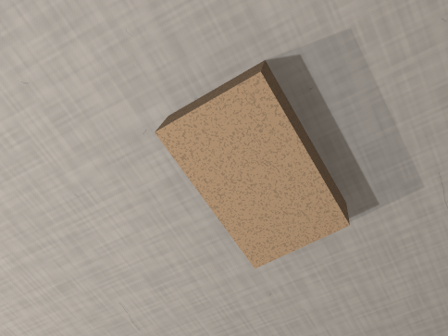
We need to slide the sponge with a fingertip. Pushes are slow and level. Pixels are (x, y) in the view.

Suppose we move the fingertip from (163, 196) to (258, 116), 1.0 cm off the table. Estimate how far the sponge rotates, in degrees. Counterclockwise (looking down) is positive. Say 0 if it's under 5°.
-49
